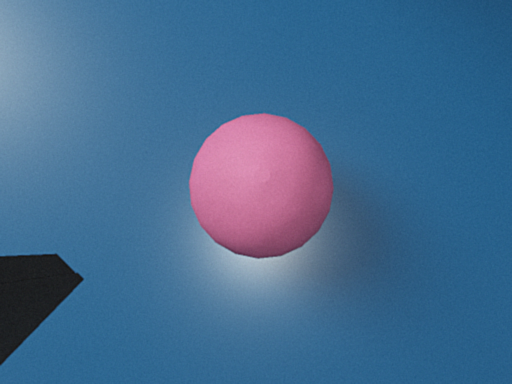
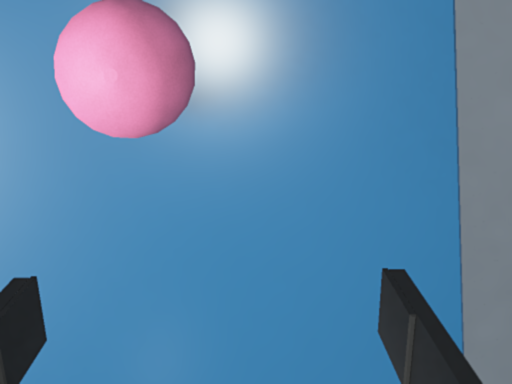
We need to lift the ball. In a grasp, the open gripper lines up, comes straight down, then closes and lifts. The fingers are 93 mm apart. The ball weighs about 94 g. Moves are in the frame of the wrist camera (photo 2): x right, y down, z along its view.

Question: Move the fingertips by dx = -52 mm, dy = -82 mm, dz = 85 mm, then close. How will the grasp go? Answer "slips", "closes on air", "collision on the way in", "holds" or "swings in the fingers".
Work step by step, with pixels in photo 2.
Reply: Open fingertips: (8, 79) and (217, 76)
Their height above the table: 59 mm
Way in: clear.
The fingers overlap it by 8 mm from their tips.
They meet a corner or a slope.
That's too steep for friction to hold.
Answer: slips

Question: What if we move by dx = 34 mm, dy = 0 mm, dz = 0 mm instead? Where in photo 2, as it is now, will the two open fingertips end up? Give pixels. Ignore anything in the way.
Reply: (168, 308) and (503, 300)

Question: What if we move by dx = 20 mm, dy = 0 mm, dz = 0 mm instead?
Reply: (113, 308) and (449, 300)

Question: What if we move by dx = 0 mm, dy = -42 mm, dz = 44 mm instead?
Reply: (93, 163) and (350, 158)
